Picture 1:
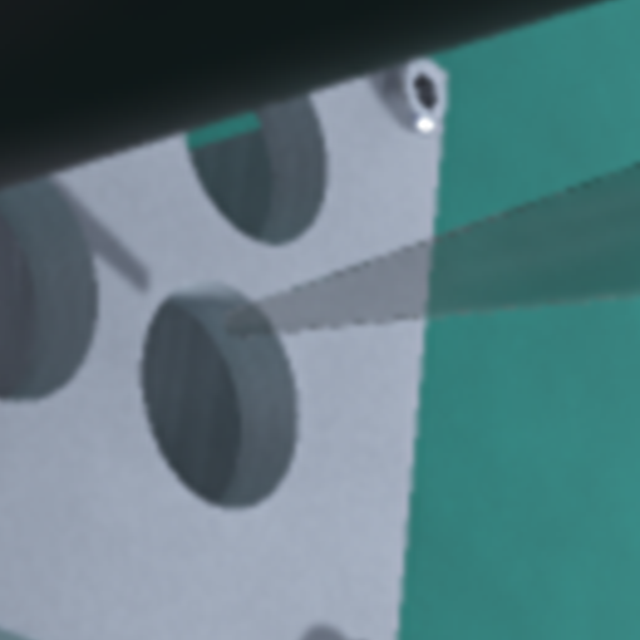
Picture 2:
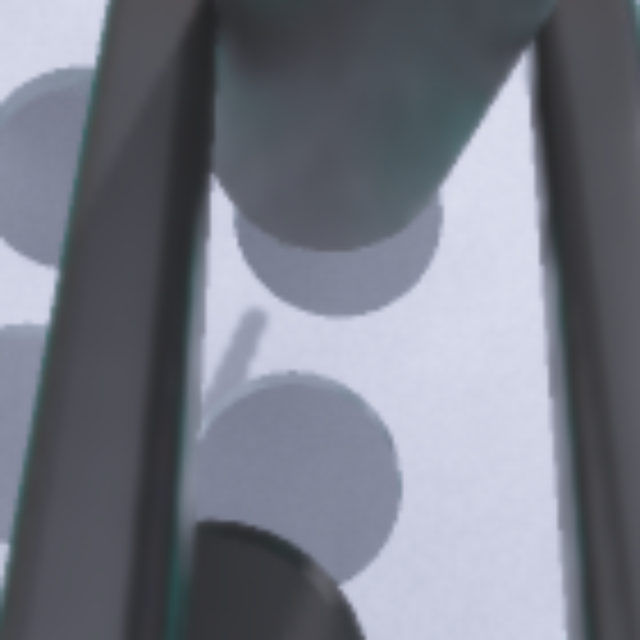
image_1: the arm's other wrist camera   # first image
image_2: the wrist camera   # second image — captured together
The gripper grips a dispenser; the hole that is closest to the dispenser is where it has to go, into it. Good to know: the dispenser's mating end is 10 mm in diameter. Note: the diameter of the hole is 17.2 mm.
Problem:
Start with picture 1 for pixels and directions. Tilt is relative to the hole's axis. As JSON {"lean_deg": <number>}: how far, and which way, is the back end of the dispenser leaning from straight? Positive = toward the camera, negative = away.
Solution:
{"lean_deg": 5}

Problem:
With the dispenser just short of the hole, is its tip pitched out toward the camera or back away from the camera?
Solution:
Back away from the camera

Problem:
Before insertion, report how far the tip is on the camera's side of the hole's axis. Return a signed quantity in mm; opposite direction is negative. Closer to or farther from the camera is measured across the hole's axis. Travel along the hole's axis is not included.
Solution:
+1.2

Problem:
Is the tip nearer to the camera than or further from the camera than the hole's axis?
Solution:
Nearer

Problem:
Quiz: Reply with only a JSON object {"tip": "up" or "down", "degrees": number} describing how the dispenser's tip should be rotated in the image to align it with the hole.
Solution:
{"tip": "down", "degrees": 2}

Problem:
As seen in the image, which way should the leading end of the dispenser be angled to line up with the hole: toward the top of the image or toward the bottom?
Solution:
bottom

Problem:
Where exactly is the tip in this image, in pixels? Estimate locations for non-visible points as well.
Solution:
[232, 324]

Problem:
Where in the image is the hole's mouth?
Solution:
[223, 393]

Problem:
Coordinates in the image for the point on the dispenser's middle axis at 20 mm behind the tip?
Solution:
[444, 276]

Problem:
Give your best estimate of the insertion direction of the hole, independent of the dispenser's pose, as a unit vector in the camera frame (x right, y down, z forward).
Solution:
[-0.88, 0.24, 0.41]

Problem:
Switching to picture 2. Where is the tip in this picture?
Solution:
[289, 237]

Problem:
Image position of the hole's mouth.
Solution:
[337, 212]

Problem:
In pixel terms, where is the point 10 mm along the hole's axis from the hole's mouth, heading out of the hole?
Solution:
[339, 181]

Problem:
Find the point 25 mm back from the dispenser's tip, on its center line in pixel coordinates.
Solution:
[308, 182]

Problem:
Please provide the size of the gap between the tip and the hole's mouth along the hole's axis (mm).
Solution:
3.4

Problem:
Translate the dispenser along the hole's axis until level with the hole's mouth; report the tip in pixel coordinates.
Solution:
[289, 246]

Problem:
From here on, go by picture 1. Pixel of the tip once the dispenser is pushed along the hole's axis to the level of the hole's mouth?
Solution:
[197, 333]
